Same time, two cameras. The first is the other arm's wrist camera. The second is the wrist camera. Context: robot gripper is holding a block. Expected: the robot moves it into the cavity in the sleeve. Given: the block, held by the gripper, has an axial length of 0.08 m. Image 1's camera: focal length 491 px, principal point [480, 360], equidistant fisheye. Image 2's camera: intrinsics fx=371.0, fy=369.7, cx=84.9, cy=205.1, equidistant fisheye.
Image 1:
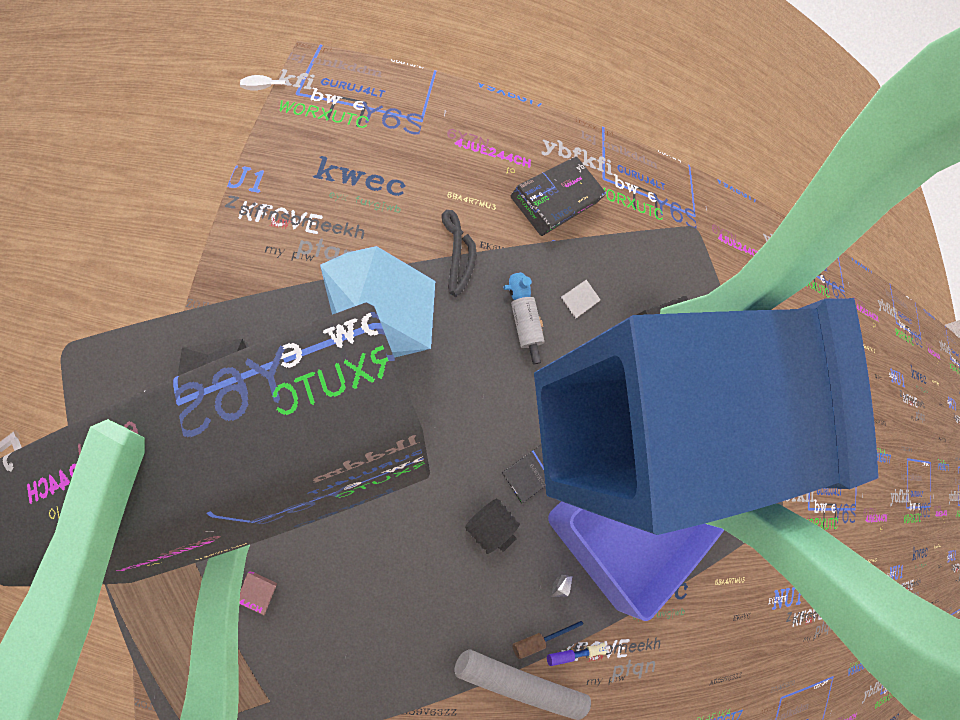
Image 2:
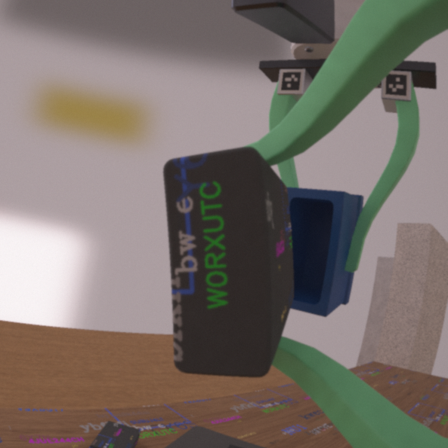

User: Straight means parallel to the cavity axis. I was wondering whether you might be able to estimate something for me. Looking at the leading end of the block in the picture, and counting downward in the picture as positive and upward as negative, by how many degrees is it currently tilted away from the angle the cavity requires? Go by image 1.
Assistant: -17°
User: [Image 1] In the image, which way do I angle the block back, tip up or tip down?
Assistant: Tip down
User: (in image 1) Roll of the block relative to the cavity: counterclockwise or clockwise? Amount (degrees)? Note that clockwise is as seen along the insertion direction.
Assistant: 12 degrees counterclockwise
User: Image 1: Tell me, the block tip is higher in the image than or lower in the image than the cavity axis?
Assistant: higher
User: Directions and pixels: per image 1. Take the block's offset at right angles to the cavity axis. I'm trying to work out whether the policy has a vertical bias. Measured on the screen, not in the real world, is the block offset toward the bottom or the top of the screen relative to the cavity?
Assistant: Top
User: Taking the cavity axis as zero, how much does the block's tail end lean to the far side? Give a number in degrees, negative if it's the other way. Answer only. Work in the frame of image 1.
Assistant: -1
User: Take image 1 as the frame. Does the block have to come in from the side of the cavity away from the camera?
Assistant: No
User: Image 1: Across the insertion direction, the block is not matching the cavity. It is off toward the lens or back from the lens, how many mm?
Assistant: Toward the lens, 2.9 mm.
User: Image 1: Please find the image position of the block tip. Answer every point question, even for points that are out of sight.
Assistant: [406, 406]
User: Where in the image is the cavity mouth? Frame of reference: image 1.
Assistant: [577, 431]
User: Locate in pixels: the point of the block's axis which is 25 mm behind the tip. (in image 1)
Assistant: [279, 455]
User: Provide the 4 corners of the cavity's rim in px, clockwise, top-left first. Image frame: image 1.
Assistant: [539, 387], [622, 351], [638, 501], [549, 480]
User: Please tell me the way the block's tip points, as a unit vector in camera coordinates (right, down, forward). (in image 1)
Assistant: [0.91, -0.35, 0.21]
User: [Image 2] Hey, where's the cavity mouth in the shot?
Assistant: [306, 250]
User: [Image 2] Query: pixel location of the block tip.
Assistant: [266, 244]
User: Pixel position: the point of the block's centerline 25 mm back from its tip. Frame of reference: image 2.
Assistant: [257, 248]
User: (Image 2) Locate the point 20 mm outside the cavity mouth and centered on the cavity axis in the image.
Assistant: [292, 253]
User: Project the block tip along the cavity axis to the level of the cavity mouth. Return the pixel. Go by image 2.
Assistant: [292, 241]
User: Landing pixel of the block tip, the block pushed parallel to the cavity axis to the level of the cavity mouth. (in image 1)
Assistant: [578, 391]
